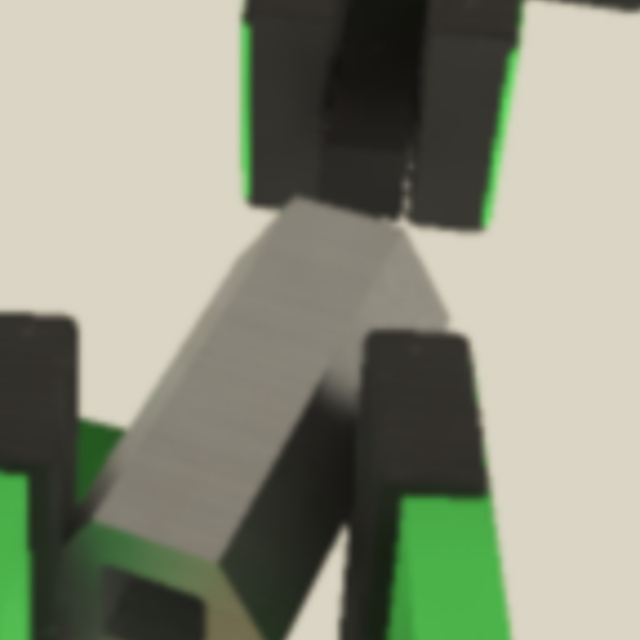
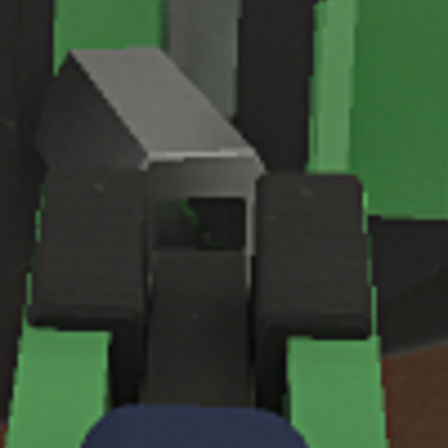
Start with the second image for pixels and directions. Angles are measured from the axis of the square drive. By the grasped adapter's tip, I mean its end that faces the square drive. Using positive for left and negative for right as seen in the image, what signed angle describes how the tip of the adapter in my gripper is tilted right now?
-14°
